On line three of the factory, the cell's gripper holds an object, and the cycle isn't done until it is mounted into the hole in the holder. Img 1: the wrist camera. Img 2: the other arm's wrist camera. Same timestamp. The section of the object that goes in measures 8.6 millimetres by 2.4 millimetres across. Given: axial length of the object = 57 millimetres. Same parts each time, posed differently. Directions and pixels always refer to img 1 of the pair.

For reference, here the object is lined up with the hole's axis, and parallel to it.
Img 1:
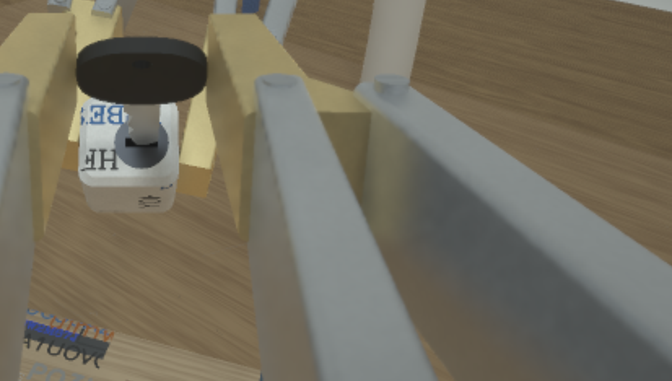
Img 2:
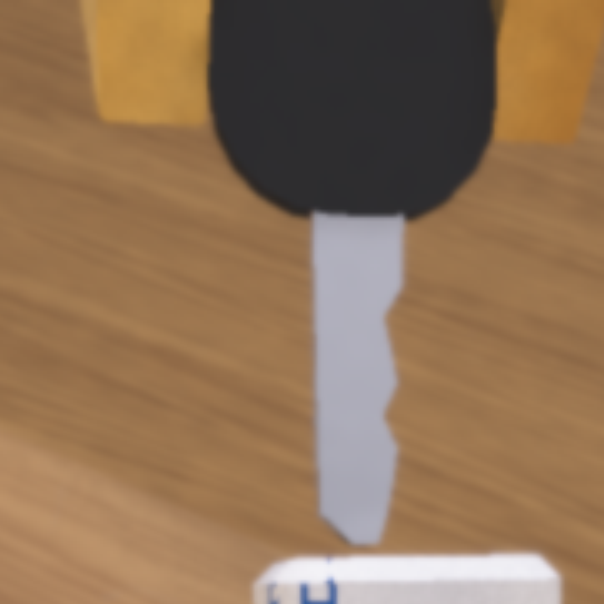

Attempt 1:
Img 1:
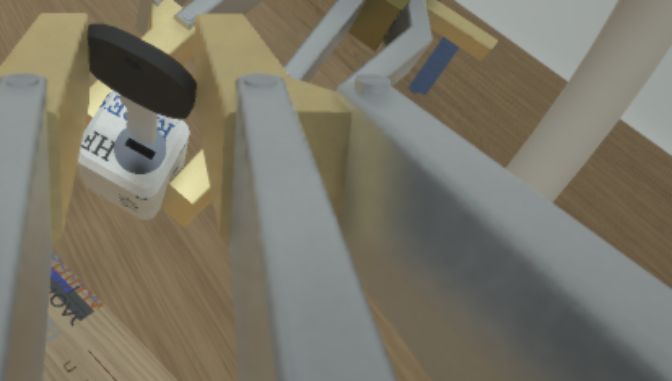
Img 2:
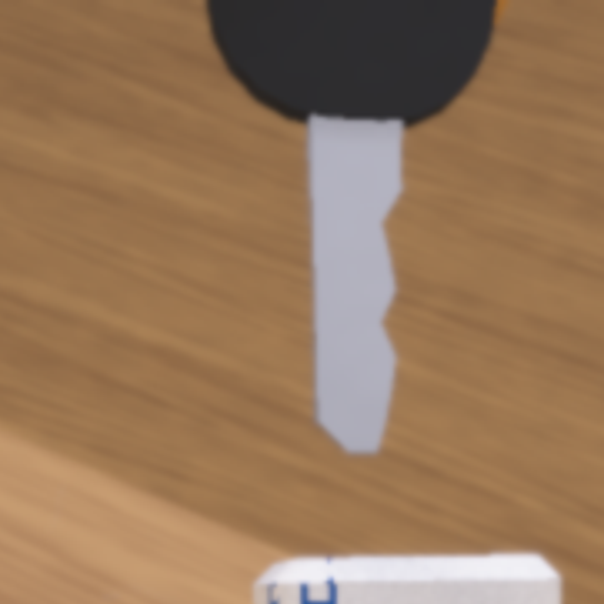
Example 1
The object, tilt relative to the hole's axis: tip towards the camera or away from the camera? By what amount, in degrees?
Away, 0.2°
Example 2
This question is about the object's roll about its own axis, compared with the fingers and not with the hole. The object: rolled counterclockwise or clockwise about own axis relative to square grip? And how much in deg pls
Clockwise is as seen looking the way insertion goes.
Clockwise, 29.5°
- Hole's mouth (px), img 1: (140, 148)

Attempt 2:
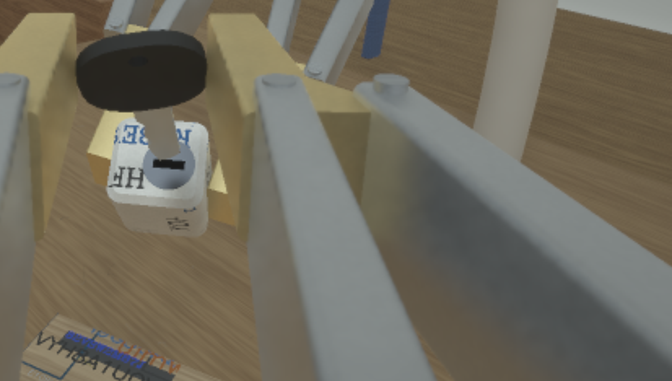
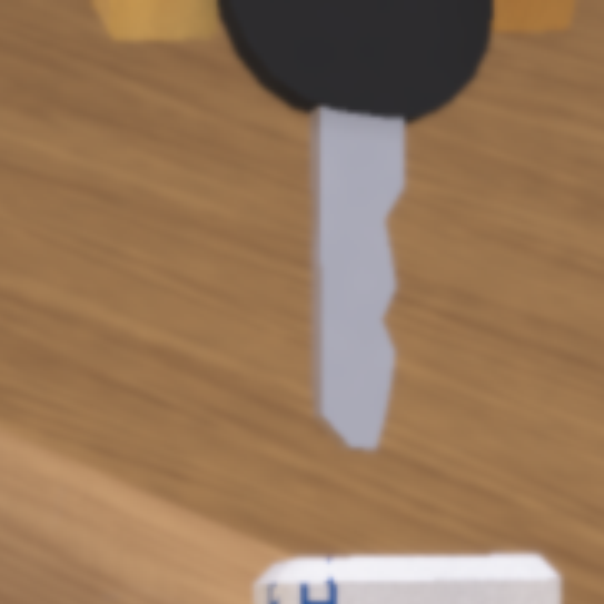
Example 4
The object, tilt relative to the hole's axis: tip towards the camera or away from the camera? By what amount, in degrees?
Towards, 2.1°
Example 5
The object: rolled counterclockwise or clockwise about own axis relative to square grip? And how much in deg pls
Counterclockwise, 5.1°
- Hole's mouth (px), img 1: (168, 164)

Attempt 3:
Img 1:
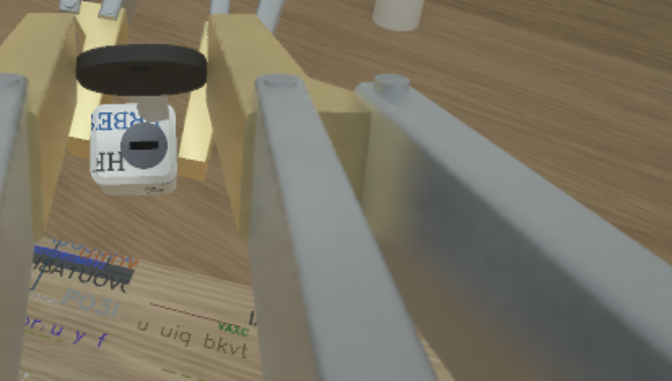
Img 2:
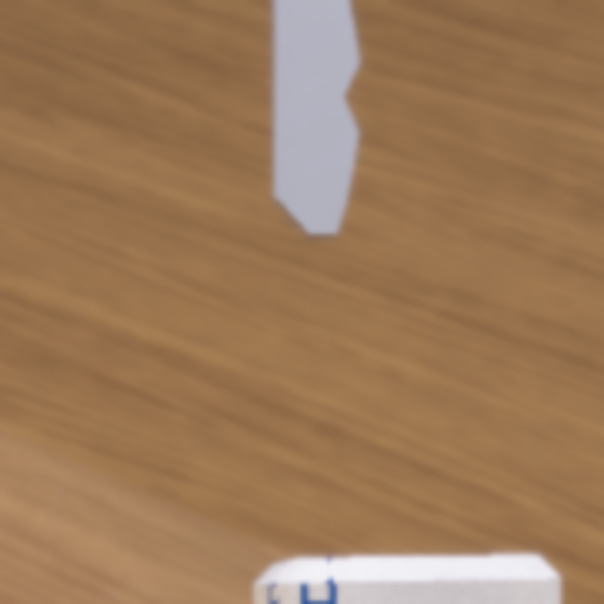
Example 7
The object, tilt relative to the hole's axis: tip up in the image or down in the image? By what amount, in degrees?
Up, 0.1°
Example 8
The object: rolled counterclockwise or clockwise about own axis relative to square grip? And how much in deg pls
Counterclockwise, 0.2°
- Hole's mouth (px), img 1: (144, 145)

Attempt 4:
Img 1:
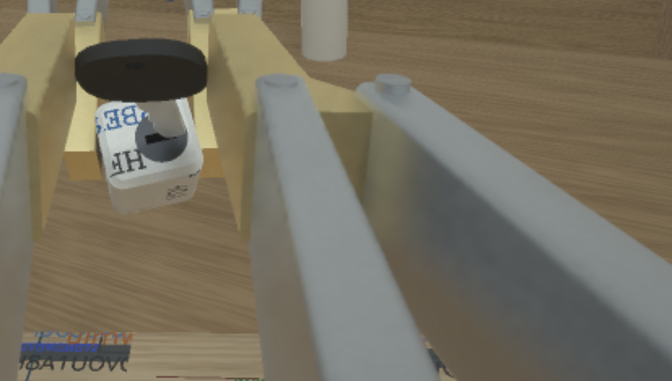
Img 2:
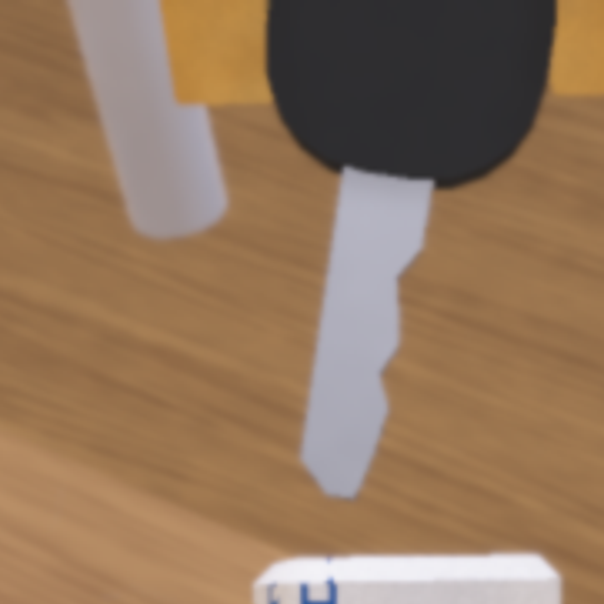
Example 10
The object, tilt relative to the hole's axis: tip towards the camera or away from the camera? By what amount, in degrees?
Away, 3.4°
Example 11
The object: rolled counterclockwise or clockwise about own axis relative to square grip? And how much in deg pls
Counterclockwise, 0.2°
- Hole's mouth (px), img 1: (161, 136)
